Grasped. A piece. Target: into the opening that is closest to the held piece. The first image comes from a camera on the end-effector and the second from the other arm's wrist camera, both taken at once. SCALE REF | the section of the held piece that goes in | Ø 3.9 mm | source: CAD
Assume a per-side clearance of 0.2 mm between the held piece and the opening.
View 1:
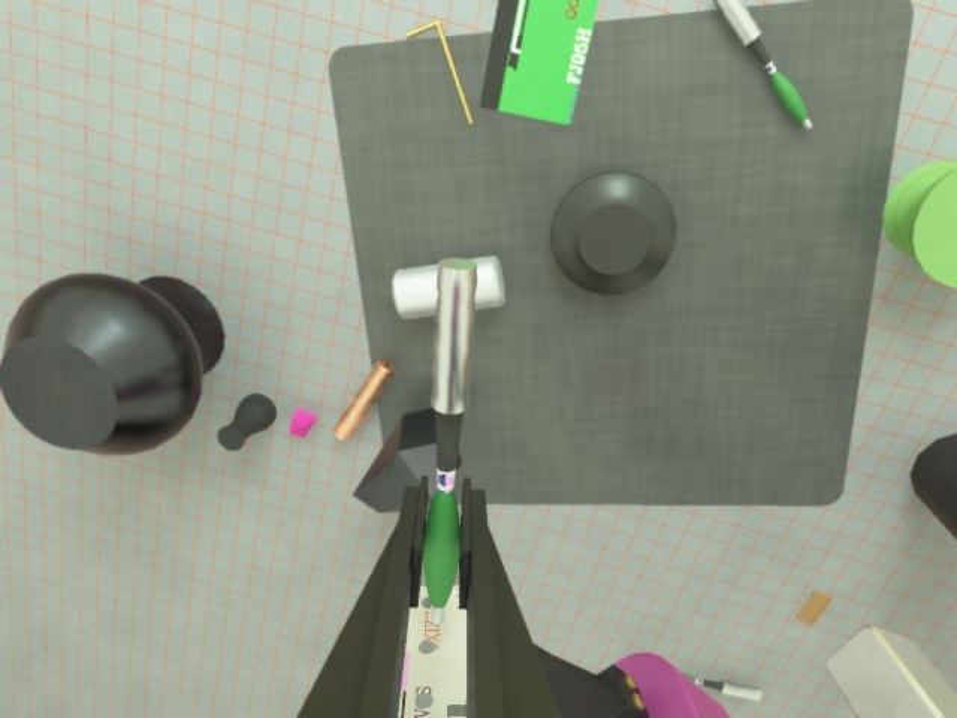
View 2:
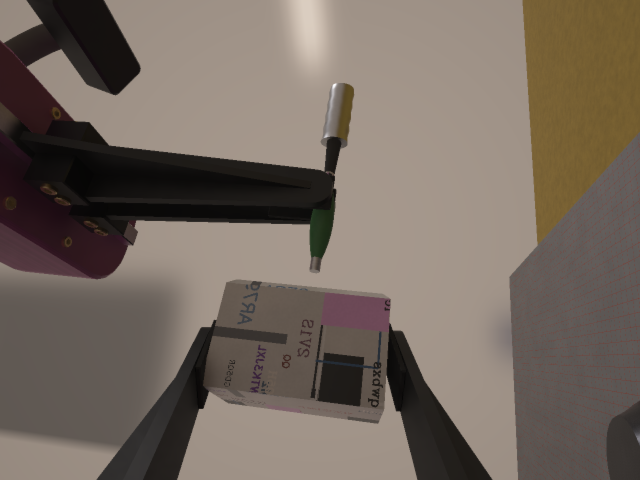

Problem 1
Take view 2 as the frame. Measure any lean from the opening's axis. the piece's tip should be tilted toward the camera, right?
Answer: yes
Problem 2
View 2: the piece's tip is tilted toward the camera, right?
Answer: no
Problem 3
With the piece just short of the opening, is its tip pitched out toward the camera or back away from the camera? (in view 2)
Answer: Back away from the camera
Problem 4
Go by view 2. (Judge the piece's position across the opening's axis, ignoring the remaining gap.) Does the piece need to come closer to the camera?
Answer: No.
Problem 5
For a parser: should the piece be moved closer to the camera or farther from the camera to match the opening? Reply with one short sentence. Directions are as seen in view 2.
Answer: It should be moved farther from the camera.
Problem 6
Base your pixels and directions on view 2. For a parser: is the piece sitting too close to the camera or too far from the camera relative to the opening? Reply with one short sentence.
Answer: It is too close to the camera.
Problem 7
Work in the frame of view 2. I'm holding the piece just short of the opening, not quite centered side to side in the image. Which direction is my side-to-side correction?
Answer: Rightward.
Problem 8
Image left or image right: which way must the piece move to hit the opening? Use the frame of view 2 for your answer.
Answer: Image right
